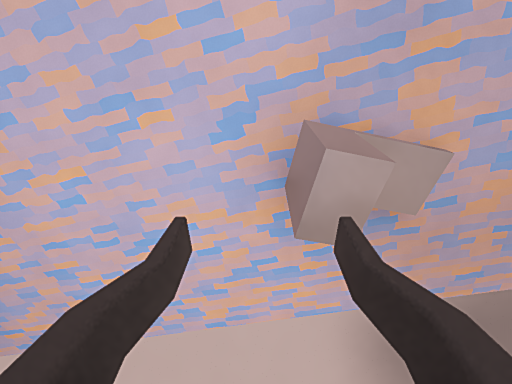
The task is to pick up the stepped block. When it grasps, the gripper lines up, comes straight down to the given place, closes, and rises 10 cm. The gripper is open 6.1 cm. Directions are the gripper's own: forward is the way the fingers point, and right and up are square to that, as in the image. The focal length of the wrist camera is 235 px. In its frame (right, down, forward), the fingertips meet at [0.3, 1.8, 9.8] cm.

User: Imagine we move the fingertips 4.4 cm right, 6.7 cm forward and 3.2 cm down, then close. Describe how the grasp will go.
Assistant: It's held firmly, and lifts cleanly.

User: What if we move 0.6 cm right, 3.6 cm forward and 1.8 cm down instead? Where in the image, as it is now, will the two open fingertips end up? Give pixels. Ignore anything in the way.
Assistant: [221, 219] and [325, 219]

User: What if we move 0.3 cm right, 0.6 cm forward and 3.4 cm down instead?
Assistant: [208, 279] and [328, 280]
